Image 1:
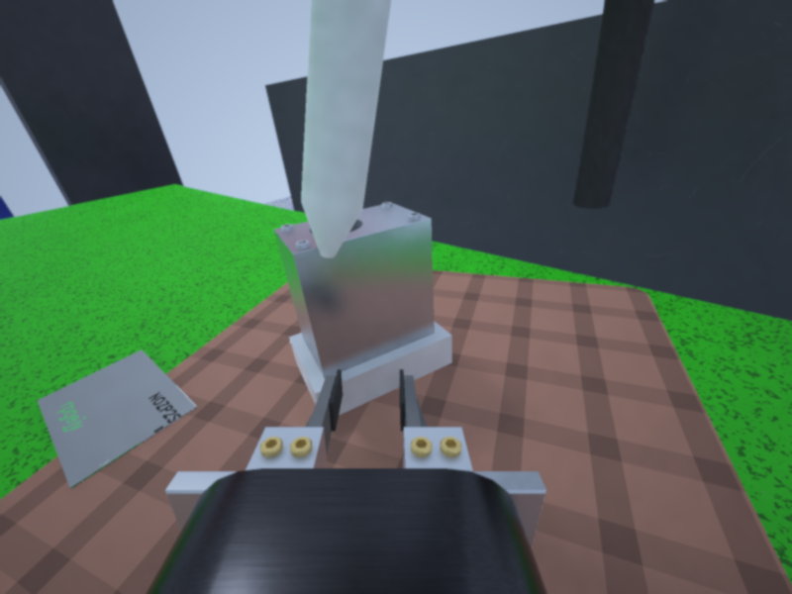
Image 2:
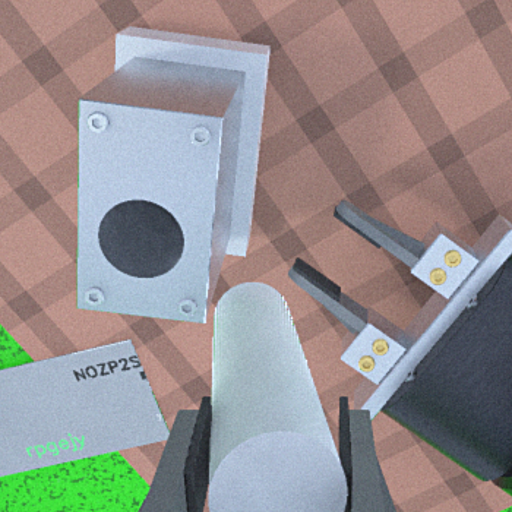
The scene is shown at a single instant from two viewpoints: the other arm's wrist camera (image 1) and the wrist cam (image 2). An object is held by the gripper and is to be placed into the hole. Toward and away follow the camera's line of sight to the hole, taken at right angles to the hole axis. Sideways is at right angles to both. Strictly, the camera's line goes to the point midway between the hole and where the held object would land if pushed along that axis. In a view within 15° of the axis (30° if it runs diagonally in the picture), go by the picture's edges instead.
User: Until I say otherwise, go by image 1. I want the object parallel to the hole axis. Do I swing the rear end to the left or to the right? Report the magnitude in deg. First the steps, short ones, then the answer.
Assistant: Leading end at [327, 255]
50 mm back along its center line: [342, 98]
If it were straight, that would be at [296, 95]
The difference has a component of 45.1 px to the right
At about 3.45 px/mm, that's 45.1 / 3.45 = 13.1 mm
Its rear end leans asin(13.1 / 50) = 15° that way, so its leading end points to the left
=> 15 degrees left
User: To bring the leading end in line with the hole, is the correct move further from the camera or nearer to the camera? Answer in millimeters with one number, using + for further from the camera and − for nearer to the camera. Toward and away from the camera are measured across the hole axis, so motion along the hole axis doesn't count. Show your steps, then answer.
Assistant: Image 1: leading end at [327, 255], hole at [336, 226]
Image 2: leading end at [249, 301], hole at [141, 239]
Let g be the gap along the axis, d the offset away from image 1's camera, and s the offset to the right in image 1
s ≈ -5.5 mm
In image 1 it looks -9.6 mm out along the axis: 0.96 g + 0.29 d + 0.01 s = -9.6
In image 2 it looks 35.8 mm across the axis (right is positive): -0.99 d - 0.13 s = 35.8
Solving: g = 0.8 mm, d = -35.4 mm
=> 35.4
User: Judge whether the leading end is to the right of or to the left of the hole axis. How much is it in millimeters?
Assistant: 5.5 mm left
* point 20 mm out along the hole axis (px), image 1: [328, 181]
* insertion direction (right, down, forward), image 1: [0.09, 0.86, 0.49]
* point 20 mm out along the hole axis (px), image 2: [124, 270]
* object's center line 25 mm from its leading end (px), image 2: [253, 326]
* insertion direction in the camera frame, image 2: [0.00, -0.39, 0.92]
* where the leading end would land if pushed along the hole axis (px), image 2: [249, 300]
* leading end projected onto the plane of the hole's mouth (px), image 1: [328, 257]
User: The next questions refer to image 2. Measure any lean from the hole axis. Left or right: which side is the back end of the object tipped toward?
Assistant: Right
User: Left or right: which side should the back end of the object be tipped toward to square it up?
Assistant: Left
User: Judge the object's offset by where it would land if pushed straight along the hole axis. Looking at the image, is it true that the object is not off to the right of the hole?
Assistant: No
